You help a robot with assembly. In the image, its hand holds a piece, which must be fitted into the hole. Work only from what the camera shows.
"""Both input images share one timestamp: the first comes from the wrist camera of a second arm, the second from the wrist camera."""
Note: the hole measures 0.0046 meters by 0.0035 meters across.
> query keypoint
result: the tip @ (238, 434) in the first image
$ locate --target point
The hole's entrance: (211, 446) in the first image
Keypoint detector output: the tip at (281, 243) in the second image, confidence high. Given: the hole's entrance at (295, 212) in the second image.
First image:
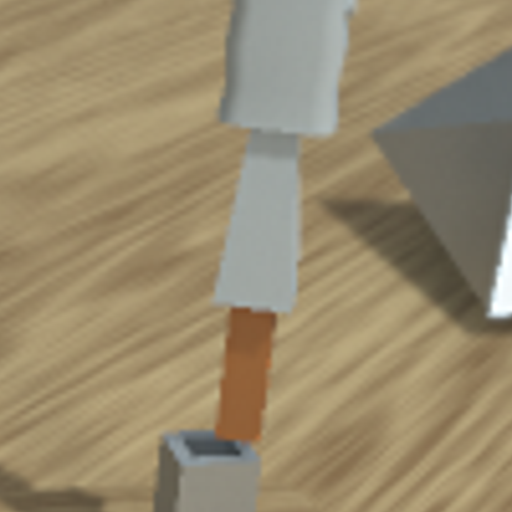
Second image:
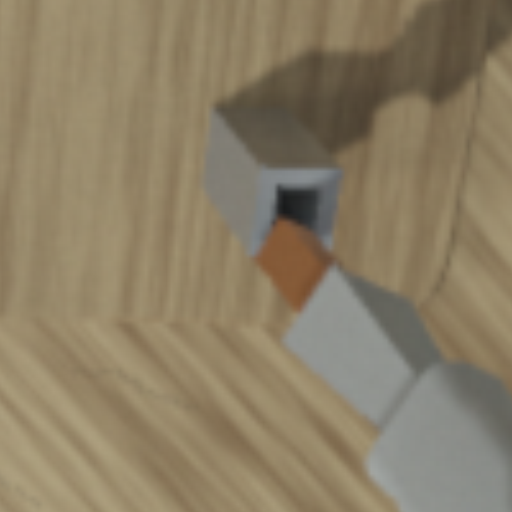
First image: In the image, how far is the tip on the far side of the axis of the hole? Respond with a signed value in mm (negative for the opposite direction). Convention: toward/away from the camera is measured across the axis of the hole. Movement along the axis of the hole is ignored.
-1

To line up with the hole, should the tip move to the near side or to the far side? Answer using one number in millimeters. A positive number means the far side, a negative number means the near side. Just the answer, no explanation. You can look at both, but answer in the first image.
1

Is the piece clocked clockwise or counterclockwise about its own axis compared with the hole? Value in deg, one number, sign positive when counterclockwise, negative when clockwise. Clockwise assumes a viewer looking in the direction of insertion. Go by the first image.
-25

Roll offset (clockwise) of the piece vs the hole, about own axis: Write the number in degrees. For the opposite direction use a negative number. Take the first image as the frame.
25

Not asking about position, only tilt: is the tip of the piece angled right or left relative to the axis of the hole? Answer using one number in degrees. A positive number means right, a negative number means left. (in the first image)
0

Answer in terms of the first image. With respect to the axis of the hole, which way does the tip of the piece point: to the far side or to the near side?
near side

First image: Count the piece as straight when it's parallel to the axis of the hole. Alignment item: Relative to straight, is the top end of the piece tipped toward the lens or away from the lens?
The top end is tipped 2° away from the lens.
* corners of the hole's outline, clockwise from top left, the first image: (181, 439), (229, 436), (241, 454), (192, 457)
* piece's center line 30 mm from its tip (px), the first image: (277, 113)
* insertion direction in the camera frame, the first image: [-0.08, 0.86, 0.50]
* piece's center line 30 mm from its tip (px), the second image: (440, 434)
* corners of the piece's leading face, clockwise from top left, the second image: (280, 215), (311, 229), (283, 271), (252, 257)
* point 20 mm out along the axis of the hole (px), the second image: (383, 323)
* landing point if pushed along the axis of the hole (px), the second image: (274, 234)
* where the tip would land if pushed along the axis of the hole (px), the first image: (236, 452)
